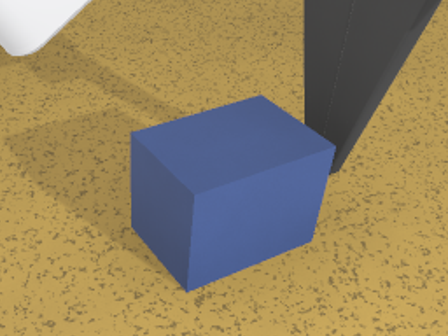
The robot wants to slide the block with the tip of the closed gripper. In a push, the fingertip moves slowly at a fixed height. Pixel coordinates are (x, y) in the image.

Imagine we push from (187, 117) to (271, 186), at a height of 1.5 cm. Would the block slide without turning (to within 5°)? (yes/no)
no

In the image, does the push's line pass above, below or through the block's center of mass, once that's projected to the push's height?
Above it
